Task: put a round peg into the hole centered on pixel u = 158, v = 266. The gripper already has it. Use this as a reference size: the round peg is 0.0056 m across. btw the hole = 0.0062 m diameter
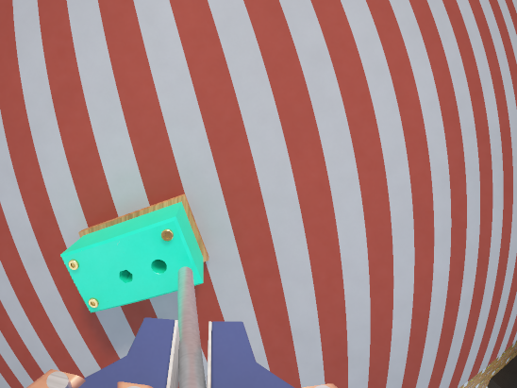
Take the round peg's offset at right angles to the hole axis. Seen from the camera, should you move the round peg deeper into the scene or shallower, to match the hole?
Deeper
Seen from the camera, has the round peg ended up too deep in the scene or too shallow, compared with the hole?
Too shallow
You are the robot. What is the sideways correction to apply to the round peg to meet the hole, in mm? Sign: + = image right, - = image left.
-10.5 mm
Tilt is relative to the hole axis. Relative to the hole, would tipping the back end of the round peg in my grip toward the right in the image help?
No
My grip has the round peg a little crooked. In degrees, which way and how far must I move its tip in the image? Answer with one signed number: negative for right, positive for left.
-5°
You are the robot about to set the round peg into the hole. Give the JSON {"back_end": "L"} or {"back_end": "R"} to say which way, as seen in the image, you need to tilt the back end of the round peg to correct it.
{"back_end": "L"}
